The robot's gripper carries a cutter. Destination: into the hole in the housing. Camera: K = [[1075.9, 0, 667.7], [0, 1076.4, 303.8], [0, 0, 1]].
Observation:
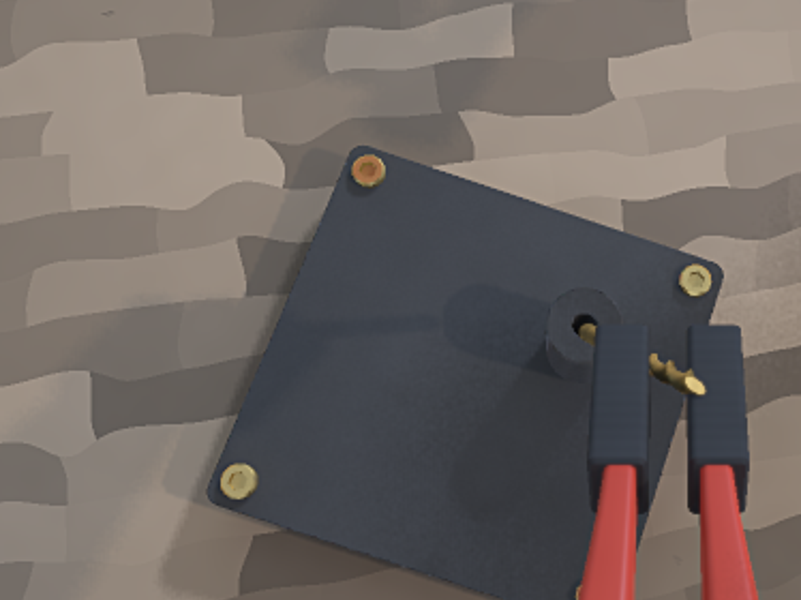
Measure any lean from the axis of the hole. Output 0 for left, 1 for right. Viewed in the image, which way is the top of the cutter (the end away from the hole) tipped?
1
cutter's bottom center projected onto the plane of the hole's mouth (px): (586, 343)
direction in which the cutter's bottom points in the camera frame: [-0.30, -0.09, 0.95]
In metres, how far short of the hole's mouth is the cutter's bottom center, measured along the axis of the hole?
Hard to tell when looking along the axis: roughly 0.0000 to 0.0130 m. A side view would help.
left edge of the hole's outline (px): (572, 324)
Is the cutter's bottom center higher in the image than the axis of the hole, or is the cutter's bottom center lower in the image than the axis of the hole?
lower
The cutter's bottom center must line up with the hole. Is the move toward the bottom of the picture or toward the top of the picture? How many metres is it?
0.0034 m up
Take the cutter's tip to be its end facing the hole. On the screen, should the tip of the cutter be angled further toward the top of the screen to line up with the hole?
No
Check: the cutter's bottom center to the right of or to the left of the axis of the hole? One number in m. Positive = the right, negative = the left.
0.0004
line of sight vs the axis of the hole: 12.3°
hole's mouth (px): (584, 325)
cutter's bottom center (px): (587, 332)
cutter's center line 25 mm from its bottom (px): (624, 350)
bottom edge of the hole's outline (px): (584, 337)
